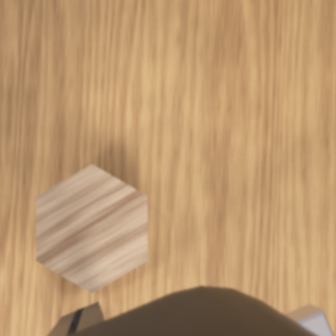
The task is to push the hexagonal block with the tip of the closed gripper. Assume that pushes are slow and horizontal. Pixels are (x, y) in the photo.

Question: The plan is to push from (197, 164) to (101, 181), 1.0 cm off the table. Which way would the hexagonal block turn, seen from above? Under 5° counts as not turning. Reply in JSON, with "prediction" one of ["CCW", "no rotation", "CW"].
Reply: {"prediction": "CCW"}
